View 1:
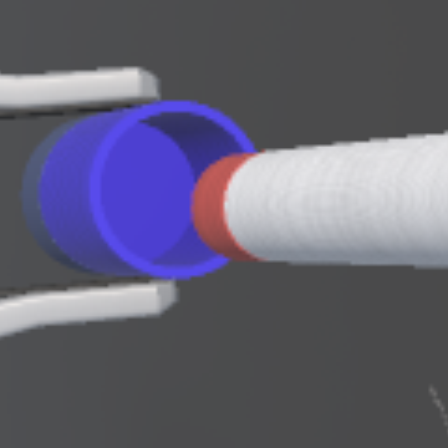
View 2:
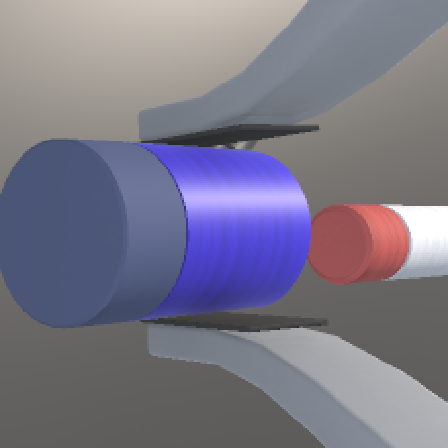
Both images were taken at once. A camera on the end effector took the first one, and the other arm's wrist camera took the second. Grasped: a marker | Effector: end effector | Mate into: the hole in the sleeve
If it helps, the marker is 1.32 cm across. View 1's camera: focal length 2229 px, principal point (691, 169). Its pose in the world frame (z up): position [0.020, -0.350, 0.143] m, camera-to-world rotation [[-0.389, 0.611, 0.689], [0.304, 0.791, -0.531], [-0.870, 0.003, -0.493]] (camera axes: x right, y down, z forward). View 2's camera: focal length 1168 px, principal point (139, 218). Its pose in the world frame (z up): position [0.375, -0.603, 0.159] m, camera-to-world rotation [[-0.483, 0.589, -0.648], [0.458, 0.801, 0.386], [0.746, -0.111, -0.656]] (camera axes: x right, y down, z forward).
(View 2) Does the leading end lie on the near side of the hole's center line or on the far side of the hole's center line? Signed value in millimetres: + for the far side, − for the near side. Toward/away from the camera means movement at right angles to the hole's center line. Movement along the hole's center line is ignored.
0
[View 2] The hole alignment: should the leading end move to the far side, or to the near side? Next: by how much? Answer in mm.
0 mm
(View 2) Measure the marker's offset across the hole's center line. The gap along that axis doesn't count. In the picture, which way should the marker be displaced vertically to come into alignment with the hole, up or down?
Up
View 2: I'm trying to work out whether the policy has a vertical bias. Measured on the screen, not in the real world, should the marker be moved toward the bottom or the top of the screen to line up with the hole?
Top
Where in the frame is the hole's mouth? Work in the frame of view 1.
(178, 189)
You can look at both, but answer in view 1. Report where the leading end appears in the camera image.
(241, 207)
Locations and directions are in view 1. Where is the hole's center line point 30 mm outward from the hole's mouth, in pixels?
(249, 184)
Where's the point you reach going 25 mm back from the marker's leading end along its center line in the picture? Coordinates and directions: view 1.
(310, 205)
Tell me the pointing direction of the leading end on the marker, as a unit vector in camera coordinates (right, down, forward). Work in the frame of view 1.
[-0.49, 0.03, 0.87]
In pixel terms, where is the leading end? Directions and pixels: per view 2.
(334, 244)
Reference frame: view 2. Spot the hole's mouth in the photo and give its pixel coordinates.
(244, 229)
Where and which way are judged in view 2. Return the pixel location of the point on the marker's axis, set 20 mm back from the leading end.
(394, 242)
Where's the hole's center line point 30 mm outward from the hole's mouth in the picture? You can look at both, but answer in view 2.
(349, 227)
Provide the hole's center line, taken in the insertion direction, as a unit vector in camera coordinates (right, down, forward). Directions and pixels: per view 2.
[-0.66, 0.00, -0.75]
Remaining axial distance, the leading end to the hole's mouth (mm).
25 mm
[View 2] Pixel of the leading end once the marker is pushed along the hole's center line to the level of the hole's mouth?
(244, 248)
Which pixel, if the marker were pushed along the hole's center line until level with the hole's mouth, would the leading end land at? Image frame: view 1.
(181, 210)
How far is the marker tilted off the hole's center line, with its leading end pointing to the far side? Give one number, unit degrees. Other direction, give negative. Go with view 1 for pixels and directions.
-0.1
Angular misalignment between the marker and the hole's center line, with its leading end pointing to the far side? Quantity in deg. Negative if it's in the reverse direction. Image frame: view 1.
-0.1
